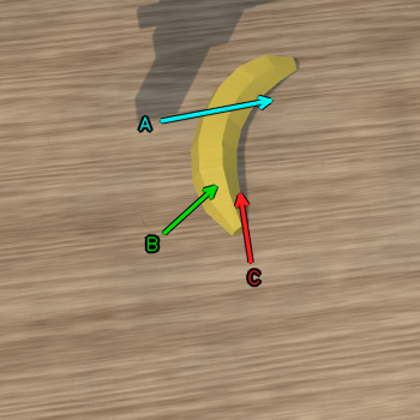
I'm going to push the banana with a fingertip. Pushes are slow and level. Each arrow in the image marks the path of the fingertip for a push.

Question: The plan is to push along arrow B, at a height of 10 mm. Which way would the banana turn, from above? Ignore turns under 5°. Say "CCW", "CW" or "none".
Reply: CCW
